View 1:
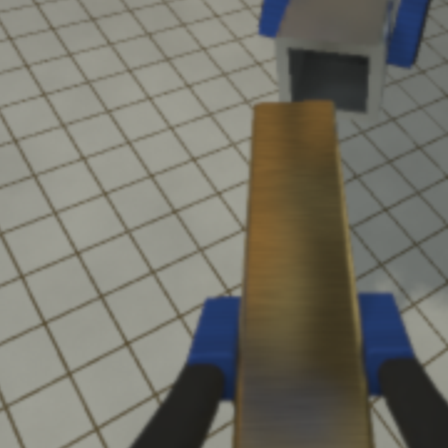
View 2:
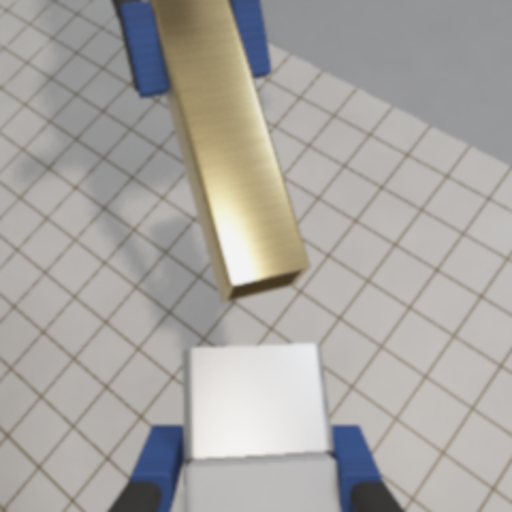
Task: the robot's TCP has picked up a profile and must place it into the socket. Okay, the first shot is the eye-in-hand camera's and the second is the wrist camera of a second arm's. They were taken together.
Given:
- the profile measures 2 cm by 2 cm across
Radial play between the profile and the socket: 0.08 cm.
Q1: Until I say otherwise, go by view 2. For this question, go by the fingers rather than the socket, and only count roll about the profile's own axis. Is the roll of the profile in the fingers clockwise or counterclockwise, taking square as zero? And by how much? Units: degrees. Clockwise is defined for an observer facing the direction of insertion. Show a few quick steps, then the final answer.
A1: Across its leading end, its midline runs from [223, 295] to [303, 276]
Square in the fingers, that would run from [223, 295] to [303, 276]
So it's rolled about 0°
Answer: 0°
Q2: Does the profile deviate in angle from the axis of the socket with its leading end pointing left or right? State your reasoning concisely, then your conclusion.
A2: Leading end at [263, 285]
50 mm back along its center line: [211, 101]
If it were straight, that would be at [250, 124]
The difference has a component of 36.8 px left
At about 3.74 px/mm, that's 36.8 / 3.74 = 9.8 mm
Its rear end leans asin(9.8 / 50) = 11° that way, so its leading end points right
Answer: right
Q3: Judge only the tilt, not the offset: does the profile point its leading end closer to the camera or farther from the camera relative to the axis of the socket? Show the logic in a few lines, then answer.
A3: Leading end at [263, 285]
50 mm back along its center line: [211, 101]
If it were straight, that would be at [250, 124]
The difference has a component of 32.3 px closer to the camera
At about 2.63 px/mm, that's 32.3 / 2.63 = 12.3 mm
Its rear end leans asin(12.3 / 50) = 14° that way, so its leading end points farther from the camera
Answer: farther
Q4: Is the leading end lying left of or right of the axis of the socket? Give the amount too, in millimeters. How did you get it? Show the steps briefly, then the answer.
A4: Leading end at [263, 285], socket at [247, 368]
Gap along the axis ≈ 20.3 mm
Pushed straight in, it lands at [270, 367]
Its miss has a component of 22.8 px right
Scale that way ≈ 4.48 px/mm
Offset = 22.8 / 4.48 = 5.1 mm
Answer: 5.1 mm right
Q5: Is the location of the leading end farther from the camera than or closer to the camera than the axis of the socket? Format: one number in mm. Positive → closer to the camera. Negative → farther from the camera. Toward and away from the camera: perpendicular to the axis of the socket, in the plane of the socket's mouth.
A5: -0.6
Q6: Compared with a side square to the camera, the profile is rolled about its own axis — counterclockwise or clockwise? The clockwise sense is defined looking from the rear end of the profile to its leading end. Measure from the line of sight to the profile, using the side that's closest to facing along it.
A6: counterclockwise
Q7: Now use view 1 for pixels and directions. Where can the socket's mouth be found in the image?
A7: [328, 81]
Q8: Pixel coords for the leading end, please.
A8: [294, 135]
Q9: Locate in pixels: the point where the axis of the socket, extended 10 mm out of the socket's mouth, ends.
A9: [321, 108]
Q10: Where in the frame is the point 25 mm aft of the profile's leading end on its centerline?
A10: [296, 201]
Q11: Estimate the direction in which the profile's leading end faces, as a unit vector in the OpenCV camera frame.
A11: [-0.02, -0.57, 0.82]
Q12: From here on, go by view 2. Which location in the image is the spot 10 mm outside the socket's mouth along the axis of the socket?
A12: [245, 326]
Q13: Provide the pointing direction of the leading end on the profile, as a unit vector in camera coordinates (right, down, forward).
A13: [0.27, 0.94, -0.20]
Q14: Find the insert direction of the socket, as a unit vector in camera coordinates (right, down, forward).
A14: [0.07, 0.89, -0.45]
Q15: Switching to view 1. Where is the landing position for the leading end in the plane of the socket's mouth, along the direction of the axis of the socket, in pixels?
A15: [309, 79]
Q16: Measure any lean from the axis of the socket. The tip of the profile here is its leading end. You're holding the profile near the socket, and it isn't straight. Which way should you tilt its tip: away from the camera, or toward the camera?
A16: toward
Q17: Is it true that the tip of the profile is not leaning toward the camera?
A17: Yes
